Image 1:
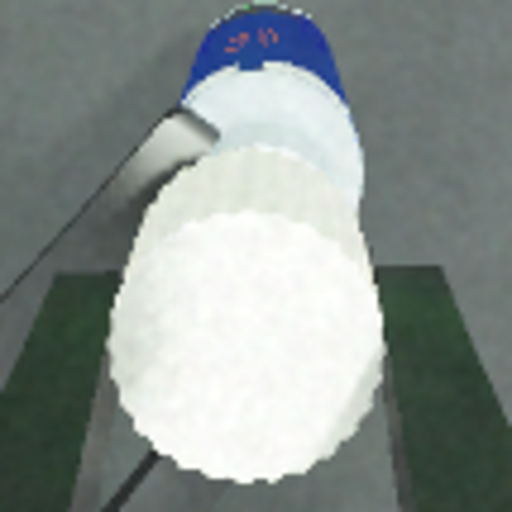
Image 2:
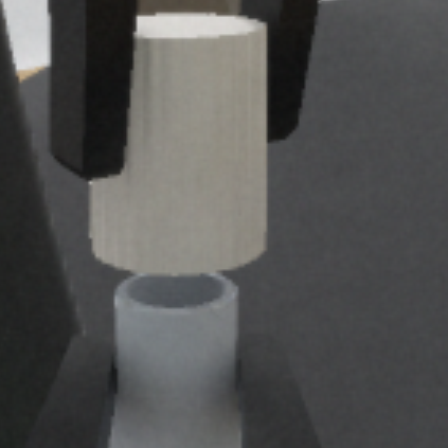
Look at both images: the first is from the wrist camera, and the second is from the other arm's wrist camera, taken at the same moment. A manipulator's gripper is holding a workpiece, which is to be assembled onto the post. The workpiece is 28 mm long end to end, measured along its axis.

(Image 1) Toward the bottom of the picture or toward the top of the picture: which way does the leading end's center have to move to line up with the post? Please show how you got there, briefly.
Leading end at (250, 259), post at (260, 224)
Gap along the axis ≈ 6.7 mm
Pushed straight on, it lands at (251, 243)
Its miss has a component of 19.2 px toward the bottom of the picture
Scale that way ≈ 9.78 px/mm
Offset = 19.2 / 9.78 = 2.0 mm
Answer: Up
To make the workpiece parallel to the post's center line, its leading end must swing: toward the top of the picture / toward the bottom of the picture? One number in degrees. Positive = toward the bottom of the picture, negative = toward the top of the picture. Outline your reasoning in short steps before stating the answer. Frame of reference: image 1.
Leading end at (250, 259)
20 mm back along its center line: (247, 318)
If it were straight, that would be at (247, 318)
The difference has a component of 0.0 px toward the top of the picture
At about 11.61 px/mm, that's 0.0 / 11.61 = 0.0 mm
Its back end leans asin(0.0 / 20) = 0° that way
Answer: 0
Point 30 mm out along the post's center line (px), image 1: (258, 306)
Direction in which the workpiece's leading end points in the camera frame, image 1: [0.02, -0.03, 1.00]
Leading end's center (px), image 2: (178, 245)
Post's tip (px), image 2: (176, 288)
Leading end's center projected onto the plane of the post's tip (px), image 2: (179, 294)
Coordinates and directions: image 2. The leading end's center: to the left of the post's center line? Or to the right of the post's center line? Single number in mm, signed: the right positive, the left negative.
0.4
